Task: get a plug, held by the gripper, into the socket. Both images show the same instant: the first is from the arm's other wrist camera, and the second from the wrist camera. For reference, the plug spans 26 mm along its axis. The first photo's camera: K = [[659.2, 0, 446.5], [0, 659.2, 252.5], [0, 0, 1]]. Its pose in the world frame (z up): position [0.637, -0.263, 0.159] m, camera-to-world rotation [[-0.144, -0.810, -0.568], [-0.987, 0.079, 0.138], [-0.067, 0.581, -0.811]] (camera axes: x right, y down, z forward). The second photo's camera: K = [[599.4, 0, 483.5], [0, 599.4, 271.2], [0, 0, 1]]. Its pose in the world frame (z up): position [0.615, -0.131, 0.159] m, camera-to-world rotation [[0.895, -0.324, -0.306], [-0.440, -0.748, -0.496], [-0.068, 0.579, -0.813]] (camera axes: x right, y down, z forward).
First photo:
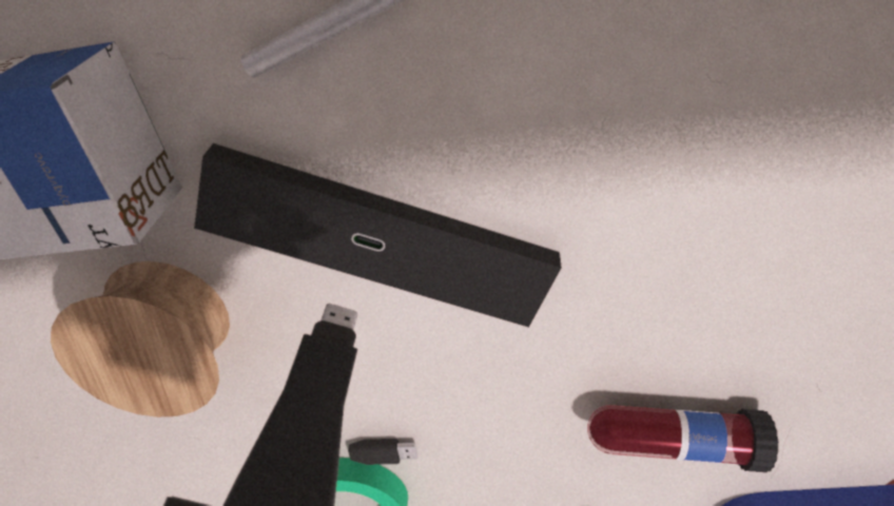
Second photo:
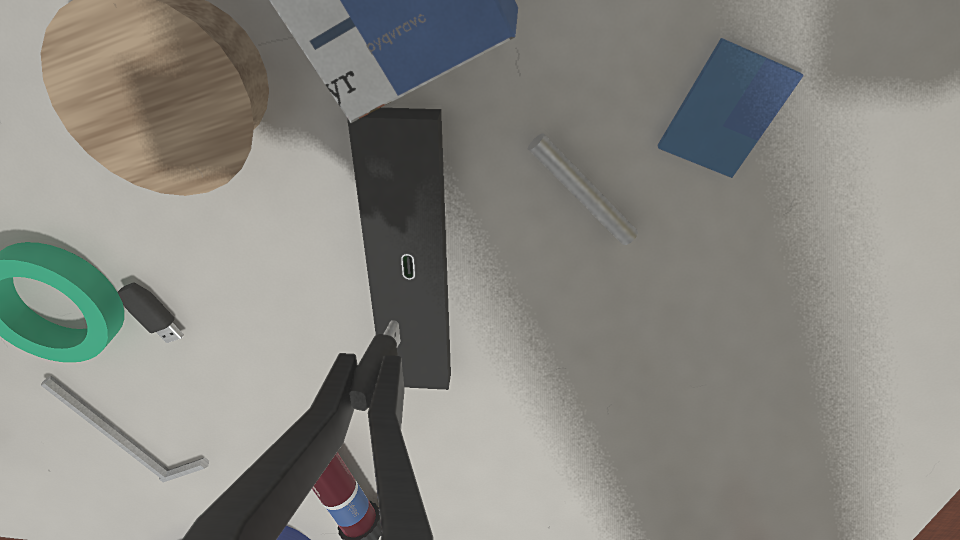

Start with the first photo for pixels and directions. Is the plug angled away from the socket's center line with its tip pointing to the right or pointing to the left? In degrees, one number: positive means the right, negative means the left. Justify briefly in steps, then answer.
Tip at [342, 309]
10 mm back along its center line: [332, 341]
If it were straight, that would be at [333, 337]
The difference has a component of 0.4 px to the left
At about 4.3 px/mm, that's 0.4 / 4.3 = 0.1 mm
Its rear end leans asin(0.1 / 10) = 1° that way, so its tip points to the right
=> 1
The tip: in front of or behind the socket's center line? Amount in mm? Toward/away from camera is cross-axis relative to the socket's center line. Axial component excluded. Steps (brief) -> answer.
The first photo: tip at [342, 309], socket at [368, 242]
The second photo: tip at [395, 331], socket at [408, 266]
Let g be the gap along the axis, d the offset away from the first photo's camera, and s the offset to the right in the first photo
s ≈ -1.6 mm
In the first photo it looks 17.6 mm out along the axis: 0.59 g + 0.81 d + 0.01 s = 17.6
In the second photo it looks 1.7 mm across the axis (right is positive): -0.95 d + 0.31 s = 1.7
Solving: g = 33.0 mm, d = -2.3 mm
=> in front, 2.3 mm
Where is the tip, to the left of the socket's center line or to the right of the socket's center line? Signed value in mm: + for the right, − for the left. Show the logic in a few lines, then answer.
Tip at [342, 309], socket at [368, 242]
Gap along the axis ≈ 33.1 mm
Pushed straight in, it lands at [364, 234]
Its miss has a component of 5.7 px to the left
Scale that way ≈ 3.5 px/mm
Offset = 5.7 / 3.5 = 1.6 mm
=> -1.6
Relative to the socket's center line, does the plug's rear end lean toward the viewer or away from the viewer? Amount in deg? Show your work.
If it were straight, the plug would be seen about 42° from end-on
It's seen about 51° from end-on
Its rear end leans 51 - 42 = 9° away from the viewer, so its tip points toward the viewer
=> away, 9°
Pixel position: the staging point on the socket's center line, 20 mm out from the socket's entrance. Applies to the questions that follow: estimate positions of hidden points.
[356, 285]
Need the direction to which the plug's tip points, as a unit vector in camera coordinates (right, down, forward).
[0.12, -0.69, 0.71]
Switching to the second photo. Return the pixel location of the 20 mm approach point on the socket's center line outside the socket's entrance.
[396, 305]
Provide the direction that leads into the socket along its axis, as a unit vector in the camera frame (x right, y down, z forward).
[0.07, -0.58, 0.81]
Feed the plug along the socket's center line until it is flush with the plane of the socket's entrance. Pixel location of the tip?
[415, 262]
